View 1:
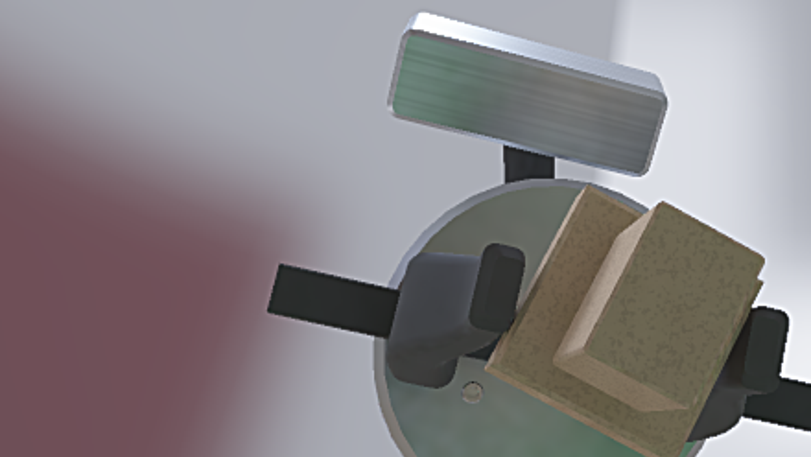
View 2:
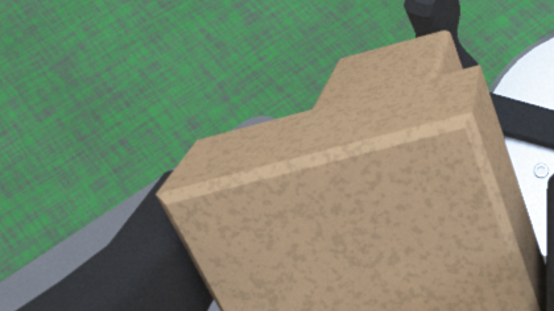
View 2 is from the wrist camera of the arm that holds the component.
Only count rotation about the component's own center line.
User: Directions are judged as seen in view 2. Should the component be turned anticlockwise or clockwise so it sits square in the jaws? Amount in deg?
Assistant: 16° clockwise
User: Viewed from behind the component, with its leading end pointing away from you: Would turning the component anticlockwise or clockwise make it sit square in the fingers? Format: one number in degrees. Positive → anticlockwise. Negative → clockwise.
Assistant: -16
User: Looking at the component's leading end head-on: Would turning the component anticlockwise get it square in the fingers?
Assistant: Yes
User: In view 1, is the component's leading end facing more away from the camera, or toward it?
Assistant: Toward
